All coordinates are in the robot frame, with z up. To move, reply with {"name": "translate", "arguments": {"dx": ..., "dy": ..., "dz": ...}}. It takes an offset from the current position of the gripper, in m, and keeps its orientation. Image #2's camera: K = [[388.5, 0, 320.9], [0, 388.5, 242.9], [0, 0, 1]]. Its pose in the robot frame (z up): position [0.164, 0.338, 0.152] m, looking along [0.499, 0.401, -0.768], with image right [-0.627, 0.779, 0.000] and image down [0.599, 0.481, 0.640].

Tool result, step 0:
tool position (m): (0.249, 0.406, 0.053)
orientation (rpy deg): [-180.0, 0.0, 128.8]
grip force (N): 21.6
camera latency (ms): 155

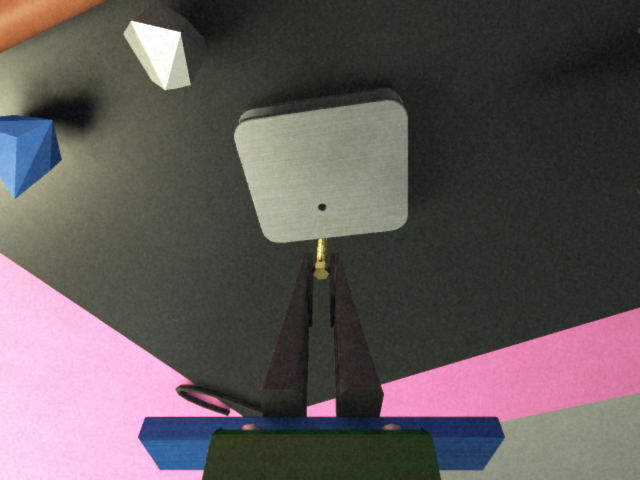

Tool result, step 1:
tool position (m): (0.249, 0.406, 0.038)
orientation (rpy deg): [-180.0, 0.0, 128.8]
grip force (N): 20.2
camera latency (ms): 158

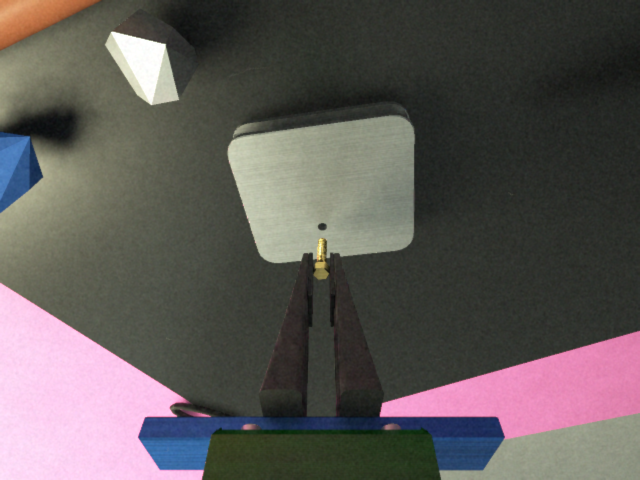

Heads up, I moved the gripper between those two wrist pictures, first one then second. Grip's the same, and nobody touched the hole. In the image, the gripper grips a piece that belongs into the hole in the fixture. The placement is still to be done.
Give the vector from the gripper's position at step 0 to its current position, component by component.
(0.000, 0.000, -0.015)
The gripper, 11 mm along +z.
{"name": "translate", "arguments": {"dx": 0.000, "dy": 0.000, "dz": 0.011}}
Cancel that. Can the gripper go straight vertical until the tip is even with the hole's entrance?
{"name": "translate", "arguments": {"dx": 0.000, "dy": 0.000, "dz": -0.007}}
